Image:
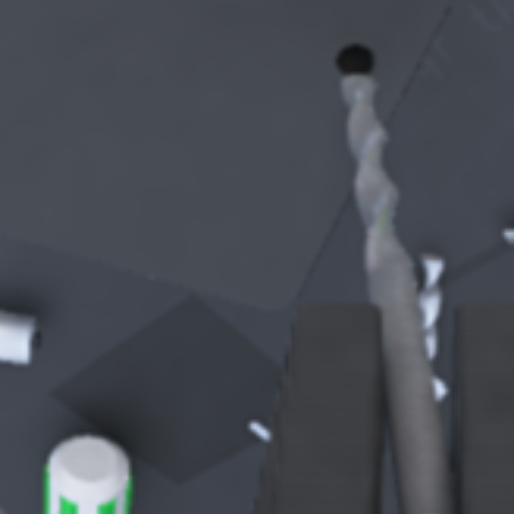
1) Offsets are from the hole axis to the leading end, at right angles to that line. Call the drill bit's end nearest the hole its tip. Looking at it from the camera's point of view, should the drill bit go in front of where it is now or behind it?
front

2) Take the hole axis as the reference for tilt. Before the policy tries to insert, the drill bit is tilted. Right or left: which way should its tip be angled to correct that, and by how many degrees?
Right, 4 degrees

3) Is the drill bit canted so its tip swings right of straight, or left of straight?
Left

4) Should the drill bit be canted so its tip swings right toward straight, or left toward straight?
Right
